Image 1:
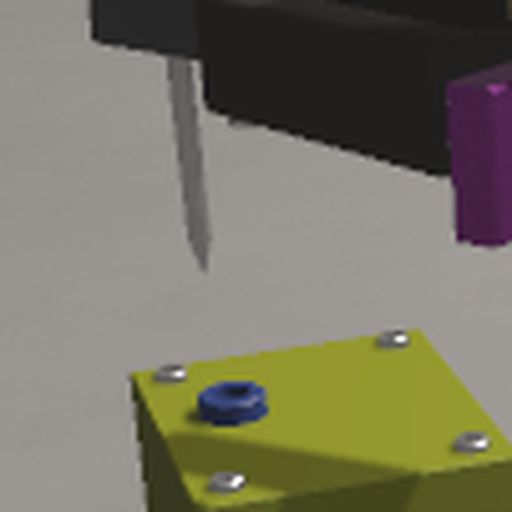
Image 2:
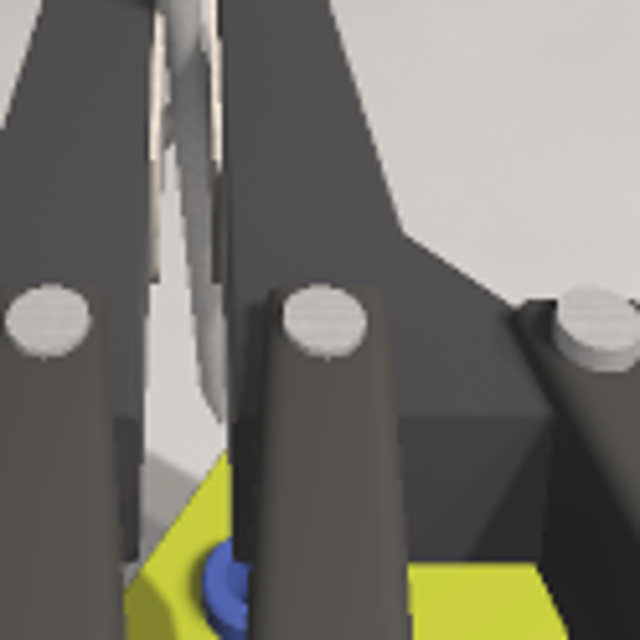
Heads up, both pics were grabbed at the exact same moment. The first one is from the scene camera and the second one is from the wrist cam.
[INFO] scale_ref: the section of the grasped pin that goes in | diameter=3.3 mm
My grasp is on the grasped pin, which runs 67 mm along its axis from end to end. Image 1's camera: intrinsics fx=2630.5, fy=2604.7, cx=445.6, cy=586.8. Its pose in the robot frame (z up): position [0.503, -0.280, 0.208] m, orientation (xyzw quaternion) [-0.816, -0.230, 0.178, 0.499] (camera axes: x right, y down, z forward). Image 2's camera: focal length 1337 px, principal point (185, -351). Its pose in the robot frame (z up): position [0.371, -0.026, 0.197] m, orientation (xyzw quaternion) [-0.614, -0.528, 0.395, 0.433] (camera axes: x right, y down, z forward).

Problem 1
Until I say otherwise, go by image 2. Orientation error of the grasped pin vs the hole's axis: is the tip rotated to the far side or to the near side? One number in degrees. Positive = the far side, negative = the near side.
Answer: 3
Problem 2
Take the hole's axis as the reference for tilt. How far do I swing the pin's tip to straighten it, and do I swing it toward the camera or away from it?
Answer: 3°, toward the camera
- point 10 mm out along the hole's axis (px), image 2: (250, 499)
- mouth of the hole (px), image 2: (252, 576)
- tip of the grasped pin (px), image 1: (204, 271)
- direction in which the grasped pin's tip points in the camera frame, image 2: [0.08, 0.93, 0.35]
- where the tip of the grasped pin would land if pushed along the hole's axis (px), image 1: (217, 398)
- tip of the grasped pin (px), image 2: (221, 424)
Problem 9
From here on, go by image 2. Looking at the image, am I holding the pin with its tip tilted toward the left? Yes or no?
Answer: No
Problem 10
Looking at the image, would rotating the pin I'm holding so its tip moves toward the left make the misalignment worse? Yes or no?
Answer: No
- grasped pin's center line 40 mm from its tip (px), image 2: (186, 71)
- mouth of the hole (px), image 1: (231, 392)
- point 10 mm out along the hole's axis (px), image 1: (224, 327)
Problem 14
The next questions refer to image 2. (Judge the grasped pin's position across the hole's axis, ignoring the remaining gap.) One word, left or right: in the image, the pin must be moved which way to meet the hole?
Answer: right
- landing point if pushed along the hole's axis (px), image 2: (225, 575)
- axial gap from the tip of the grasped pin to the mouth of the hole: 19.1 mm
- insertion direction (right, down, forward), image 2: [0.03, 0.95, 0.31]
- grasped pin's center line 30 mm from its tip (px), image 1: (179, 65)
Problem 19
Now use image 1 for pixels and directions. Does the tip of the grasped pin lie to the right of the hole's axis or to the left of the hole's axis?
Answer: left
